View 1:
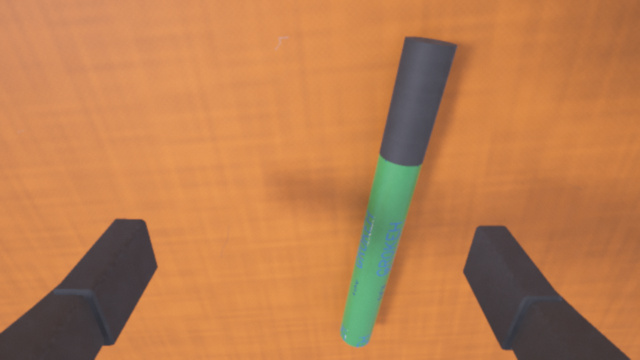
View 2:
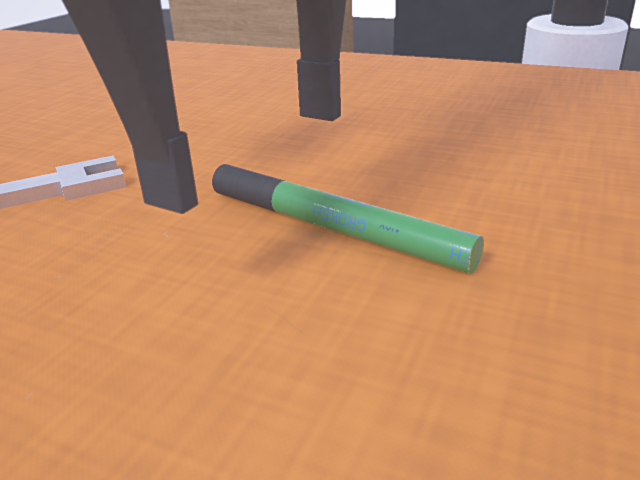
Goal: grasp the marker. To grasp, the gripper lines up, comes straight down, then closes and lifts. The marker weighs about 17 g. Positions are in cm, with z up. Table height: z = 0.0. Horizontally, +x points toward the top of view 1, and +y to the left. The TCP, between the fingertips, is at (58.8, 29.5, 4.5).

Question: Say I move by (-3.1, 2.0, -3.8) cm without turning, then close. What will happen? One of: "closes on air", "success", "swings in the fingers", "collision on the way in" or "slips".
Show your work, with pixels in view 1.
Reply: Open fingertips: (158, 243) and (373, 247)
Their height above the table: 0.7 cm
Way in: a finger hits the marker at (384, 245).
Answer: collision on the way in

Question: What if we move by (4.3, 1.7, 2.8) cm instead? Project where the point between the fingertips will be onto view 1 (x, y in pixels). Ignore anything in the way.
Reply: (201, 153)
